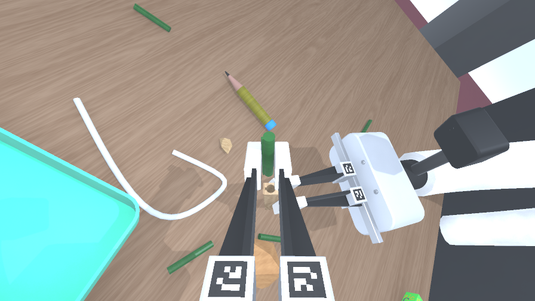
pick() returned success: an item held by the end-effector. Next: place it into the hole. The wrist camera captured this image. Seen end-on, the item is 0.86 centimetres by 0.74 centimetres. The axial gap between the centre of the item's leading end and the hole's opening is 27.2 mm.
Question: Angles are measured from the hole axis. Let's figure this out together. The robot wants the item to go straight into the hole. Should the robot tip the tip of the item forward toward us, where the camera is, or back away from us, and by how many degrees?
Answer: Back away from us, 3 degrees.

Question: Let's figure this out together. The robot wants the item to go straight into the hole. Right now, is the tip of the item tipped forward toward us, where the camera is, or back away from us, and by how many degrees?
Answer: Forward toward us, 3 degrees.

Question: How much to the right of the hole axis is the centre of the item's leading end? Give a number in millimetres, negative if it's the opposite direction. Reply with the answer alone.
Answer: -1.2

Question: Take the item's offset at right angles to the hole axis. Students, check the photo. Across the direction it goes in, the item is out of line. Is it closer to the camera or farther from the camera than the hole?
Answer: Farther

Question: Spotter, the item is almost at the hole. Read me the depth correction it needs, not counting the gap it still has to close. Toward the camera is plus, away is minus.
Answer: +3.8 mm

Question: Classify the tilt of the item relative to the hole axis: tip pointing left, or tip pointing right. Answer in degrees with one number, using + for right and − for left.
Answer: -2

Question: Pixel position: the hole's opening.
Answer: [270, 188]

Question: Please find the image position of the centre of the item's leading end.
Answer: [268, 172]

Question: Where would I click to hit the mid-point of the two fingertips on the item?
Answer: [267, 152]

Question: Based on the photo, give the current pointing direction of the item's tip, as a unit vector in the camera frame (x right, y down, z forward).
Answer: [0.00, 0.52, 0.85]

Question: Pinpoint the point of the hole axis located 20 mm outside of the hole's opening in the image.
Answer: [270, 180]

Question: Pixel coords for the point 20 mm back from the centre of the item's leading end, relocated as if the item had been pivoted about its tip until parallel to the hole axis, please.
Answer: [268, 161]

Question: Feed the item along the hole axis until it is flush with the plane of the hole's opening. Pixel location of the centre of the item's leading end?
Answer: [269, 184]
